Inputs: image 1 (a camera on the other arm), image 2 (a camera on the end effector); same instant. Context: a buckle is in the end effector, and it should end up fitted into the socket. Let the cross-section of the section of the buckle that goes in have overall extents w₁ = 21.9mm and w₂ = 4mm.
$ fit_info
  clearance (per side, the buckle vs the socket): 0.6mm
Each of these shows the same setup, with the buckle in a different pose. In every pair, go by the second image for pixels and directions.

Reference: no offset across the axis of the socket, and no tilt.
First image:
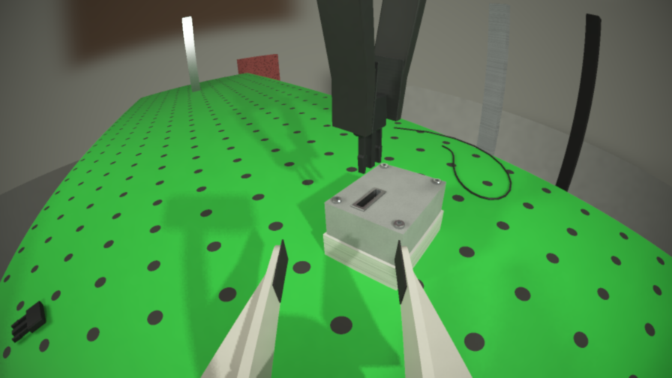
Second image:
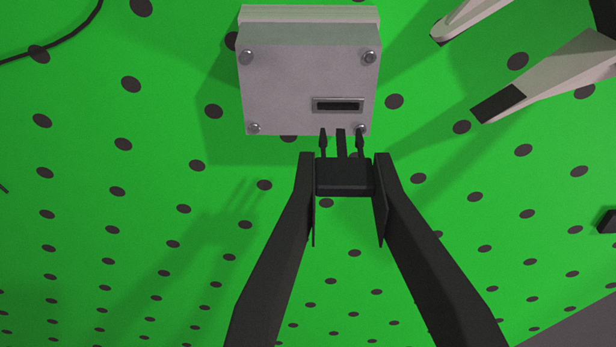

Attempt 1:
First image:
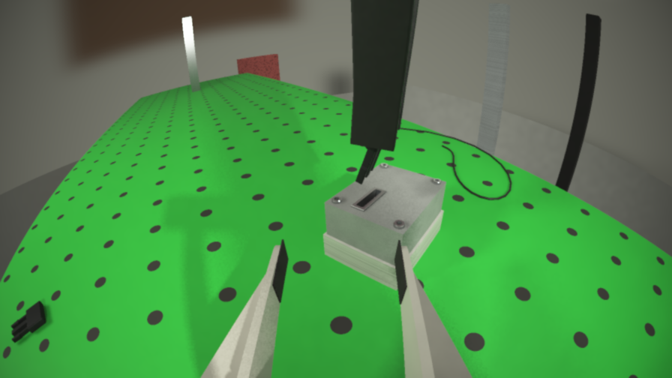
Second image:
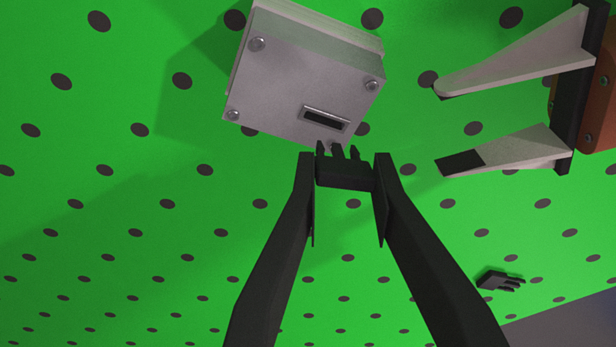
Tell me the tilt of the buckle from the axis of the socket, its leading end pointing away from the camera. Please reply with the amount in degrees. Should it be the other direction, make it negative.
18
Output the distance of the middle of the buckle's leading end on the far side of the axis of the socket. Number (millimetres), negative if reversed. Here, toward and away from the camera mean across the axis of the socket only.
3
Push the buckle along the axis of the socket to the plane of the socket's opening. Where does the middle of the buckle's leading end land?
[334, 124]
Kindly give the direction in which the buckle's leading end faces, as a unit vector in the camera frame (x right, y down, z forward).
[-0.05, -0.43, 0.90]
